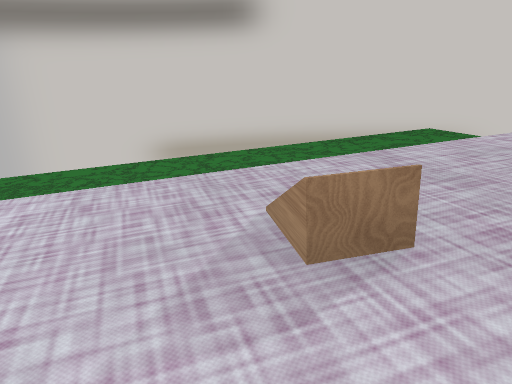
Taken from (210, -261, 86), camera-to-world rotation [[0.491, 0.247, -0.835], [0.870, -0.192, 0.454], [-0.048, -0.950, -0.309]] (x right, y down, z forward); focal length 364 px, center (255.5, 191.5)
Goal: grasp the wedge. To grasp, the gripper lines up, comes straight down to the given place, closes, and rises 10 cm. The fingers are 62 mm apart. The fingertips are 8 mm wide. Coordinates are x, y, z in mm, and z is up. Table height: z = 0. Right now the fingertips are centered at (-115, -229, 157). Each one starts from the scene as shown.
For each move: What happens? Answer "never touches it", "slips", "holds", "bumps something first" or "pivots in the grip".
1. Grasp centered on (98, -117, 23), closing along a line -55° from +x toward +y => slips
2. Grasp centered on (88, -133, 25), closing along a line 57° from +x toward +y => bumps something first
